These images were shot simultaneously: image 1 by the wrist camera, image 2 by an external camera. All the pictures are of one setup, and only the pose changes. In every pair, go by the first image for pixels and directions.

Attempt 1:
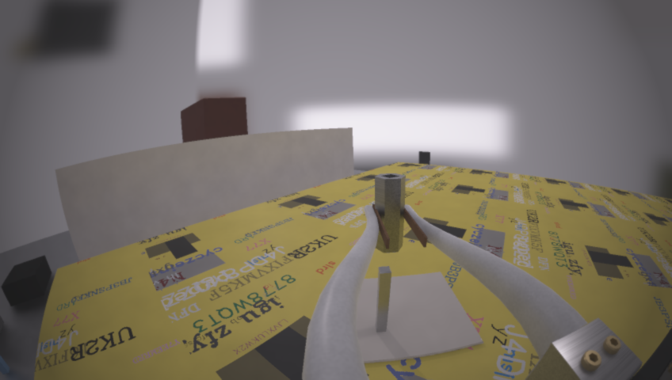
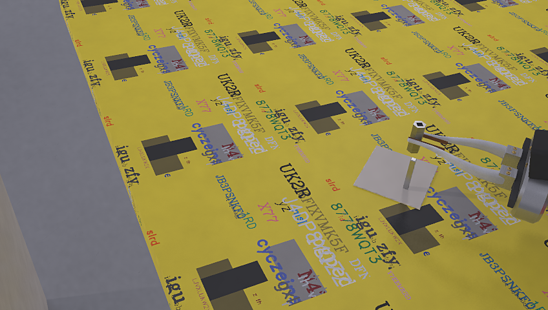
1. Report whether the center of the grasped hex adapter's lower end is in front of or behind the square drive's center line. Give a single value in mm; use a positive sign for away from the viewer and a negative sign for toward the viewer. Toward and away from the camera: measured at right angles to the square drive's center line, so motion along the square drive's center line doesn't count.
4.2

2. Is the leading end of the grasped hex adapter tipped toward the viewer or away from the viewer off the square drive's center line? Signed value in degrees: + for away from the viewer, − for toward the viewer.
0

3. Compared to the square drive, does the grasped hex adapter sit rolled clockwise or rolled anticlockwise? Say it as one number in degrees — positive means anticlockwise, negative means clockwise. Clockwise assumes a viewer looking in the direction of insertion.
30

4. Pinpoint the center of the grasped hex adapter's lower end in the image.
(388, 247)

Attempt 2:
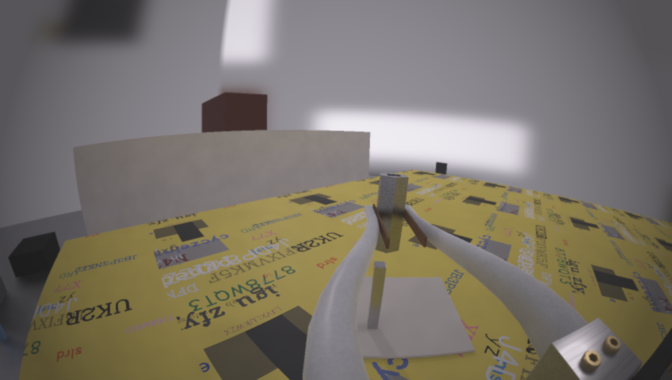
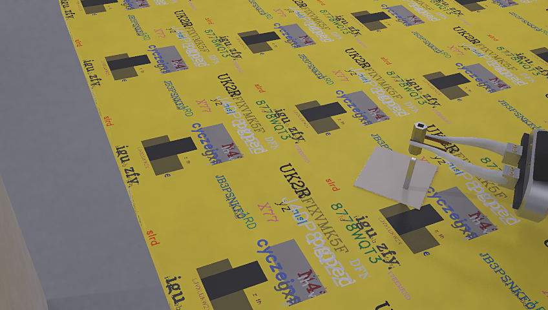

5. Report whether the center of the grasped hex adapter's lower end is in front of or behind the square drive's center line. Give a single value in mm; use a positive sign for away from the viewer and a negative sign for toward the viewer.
1.7

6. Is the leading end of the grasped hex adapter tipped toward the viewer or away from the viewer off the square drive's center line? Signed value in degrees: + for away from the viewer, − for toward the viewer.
-2

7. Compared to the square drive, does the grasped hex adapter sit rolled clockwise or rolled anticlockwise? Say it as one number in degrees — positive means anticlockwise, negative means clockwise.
0

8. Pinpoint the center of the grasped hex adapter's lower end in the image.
(385, 247)
